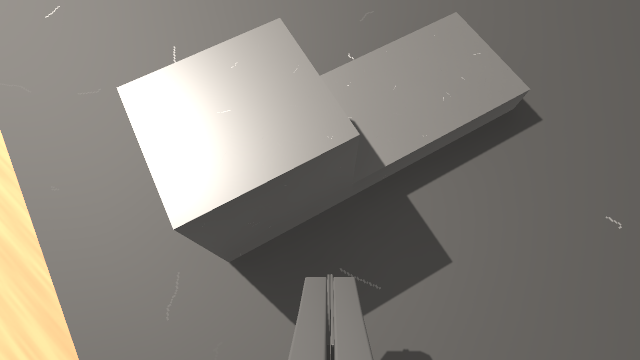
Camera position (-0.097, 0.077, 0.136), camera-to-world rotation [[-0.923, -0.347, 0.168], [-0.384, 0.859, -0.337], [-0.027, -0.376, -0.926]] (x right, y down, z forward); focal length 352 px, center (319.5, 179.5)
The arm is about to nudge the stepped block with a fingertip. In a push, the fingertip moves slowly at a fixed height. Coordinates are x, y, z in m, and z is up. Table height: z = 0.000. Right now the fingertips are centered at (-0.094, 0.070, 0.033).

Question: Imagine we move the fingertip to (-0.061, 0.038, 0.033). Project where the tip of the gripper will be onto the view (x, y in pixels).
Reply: (274, 156)

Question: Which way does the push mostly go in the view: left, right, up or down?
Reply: up

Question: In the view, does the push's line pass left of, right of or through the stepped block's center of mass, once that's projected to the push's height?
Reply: Left of it

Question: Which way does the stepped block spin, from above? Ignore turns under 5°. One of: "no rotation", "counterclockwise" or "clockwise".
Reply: clockwise

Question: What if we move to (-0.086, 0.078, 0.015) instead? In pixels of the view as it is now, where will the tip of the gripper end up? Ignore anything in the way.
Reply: (299, 311)

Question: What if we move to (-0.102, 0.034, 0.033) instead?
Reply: (398, 189)
